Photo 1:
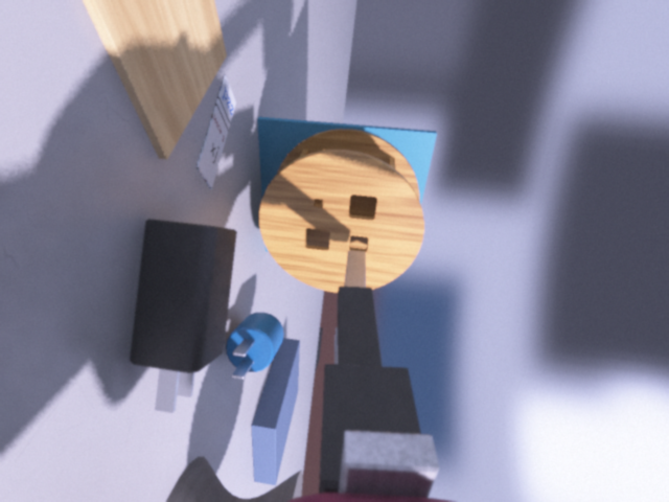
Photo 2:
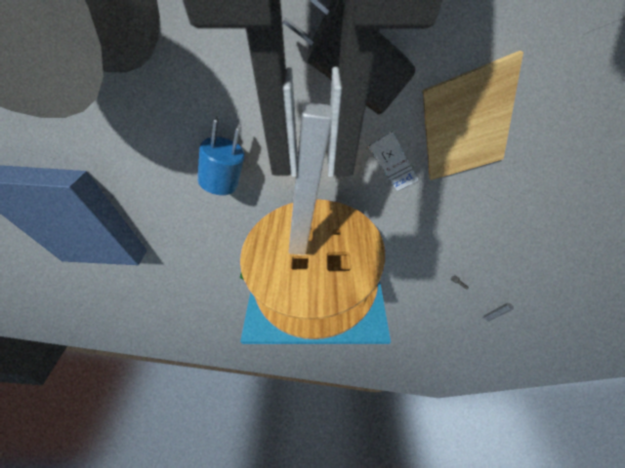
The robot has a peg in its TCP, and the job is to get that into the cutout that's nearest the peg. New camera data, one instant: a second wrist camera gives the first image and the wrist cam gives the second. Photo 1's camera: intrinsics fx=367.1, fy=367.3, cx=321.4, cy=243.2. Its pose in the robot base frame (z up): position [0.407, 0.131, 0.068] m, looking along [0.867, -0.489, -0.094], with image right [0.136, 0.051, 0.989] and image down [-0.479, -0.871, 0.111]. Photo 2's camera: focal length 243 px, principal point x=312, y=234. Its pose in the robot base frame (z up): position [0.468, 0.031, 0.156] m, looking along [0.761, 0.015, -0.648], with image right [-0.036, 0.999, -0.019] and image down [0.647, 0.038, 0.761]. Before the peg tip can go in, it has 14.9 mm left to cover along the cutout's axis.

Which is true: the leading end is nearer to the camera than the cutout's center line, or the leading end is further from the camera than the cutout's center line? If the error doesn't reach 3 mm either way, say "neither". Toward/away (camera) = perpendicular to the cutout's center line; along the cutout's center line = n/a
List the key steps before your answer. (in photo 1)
Photo 1: leading end at x=356, y=259, cutout at x=358, y=244
Photo 2: leading end at x=297, y=247, cutout at x=299, y=262
Let g be the gap along the axis, d the offset away from photo 1's camera, and s the offset to the right in photo 1
s ≈ -0.3 mm
In photo 1 it looks 8.4 mm out along the axis: 0.57 g + 0.82 d = 8.4
In photo 2 it looks 0.1 mm across the axis (right is positive): -0.98 d - 0.2 s = 0.1
Solving: g = 14.8 mm, d = 0.0 mm
Answer: neither
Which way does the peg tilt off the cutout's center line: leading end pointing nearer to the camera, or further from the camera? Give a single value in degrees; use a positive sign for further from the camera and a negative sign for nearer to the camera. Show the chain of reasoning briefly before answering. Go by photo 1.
Leading end at x=356, y=259
30 mm back along its center line: x=354, y=285
If it were straight, that would be at x=352, y=295
The difference has a component of 9.0 px nearer to the camera
At about 1.54 px/mm, that's 9.0 / 1.54 = 5.8 mm
Its rear end leans asin(5.8 / 30) = 11° that way, so its leading end points further from the camera
Answer: 11
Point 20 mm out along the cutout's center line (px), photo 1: x=356, y=264
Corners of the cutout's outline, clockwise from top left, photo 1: x=350, y=235, x=368, y=237, x=366, y=252, x=348, y=250
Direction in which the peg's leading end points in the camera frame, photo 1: [0.11, -0.40, 0.91]
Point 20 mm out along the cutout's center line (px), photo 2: x=296, y=242
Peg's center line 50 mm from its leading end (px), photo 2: x=307, y=181
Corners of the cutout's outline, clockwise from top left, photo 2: x=292, y=255, x=308, y=255, x=308, y=269, x=291, y=269
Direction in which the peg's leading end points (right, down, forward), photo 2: [-0.13, 0.63, 0.77]
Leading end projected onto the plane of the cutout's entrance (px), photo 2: x=300, y=261
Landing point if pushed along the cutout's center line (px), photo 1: x=357, y=243
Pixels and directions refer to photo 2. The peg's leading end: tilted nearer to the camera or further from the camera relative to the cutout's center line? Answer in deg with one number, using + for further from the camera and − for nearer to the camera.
3
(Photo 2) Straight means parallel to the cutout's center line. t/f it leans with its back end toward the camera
true
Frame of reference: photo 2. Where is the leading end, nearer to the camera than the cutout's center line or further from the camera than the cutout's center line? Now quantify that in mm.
Further, 0.3 mm
